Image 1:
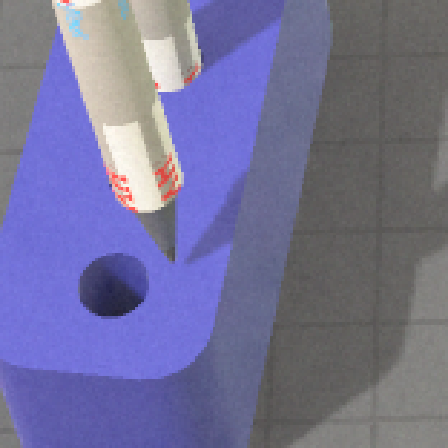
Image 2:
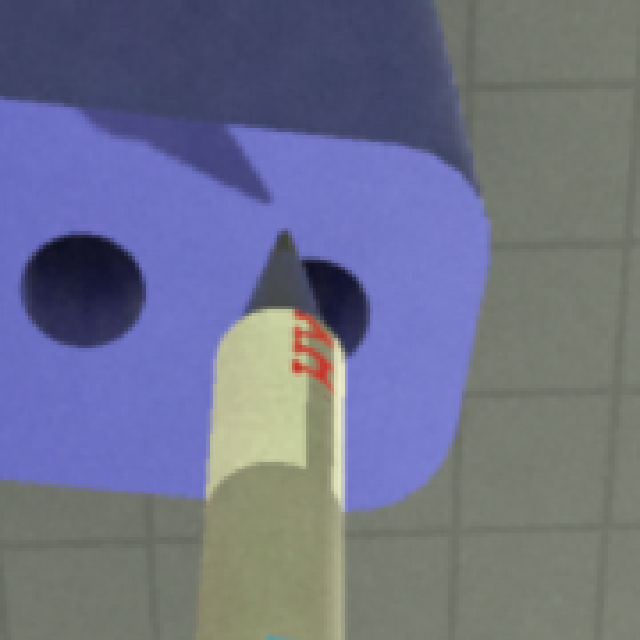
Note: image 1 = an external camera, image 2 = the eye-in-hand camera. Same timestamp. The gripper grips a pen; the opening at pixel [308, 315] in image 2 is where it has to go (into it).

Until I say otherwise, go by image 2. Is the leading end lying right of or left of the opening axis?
Left
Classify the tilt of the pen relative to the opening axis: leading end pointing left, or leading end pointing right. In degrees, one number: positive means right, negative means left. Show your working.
Leading end at (284, 235)
30 mm back along its center line: (276, 464)
If it were straight, that would be at (306, 443)
The difference has a component of 32.7 px left
At about 15.48 px/mm, that's 32.7 / 15.48 = 2.1 mm
Its rear end leans asin(2.1 / 30) = 4° that way, so its leading end points right
=> 4
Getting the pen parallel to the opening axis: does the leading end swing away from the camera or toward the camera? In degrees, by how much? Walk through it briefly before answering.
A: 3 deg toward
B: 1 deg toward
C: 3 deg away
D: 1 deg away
If it were straight, the pen would be seen about 26° from end-on
It's seen about 29° from end-on
Its rear end leans 29 - 26 = 3° away from the camera, so its leading end points toward the camera
=> C
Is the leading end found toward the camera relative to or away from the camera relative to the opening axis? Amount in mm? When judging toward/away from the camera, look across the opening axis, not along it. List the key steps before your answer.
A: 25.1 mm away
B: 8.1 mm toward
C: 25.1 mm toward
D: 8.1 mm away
Image 2: leading end at (284, 235), opening at (308, 315)
Image 1: leading end at (172, 260), opening at (113, 285)
Let g be the gap along the axis, d the offset away from image 2's camera, and s the offset to the right in image 2
s ≈ -1.1 mm
In image 2 it looks -5.9 mm out along the axis: 0.46 g + 0.89 d + 0.01 s = -5.9
In image 1 it looks 8.1 mm across the axis (right is positive): -0.97 d - 0.23 s = 8.1
Solving: g = 2.8 mm, d = -8.1 mm
=> B
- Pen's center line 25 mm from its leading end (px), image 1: (138, 150)
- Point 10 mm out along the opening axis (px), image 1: (103, 247)
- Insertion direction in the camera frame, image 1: [0.03, 0.65, 0.76]
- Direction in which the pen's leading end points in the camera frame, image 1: [0.08, 0.70, 0.71]
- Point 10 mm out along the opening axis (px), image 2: (316, 379)
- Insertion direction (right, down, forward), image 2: [-0.07, -0.65, 0.75]
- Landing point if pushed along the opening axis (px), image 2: (283, 218)
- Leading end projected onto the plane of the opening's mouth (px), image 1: (175, 270)
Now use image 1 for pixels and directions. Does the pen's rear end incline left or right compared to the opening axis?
Left
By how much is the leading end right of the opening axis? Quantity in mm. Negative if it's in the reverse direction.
8.1
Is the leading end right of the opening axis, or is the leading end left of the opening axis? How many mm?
8.1 mm right
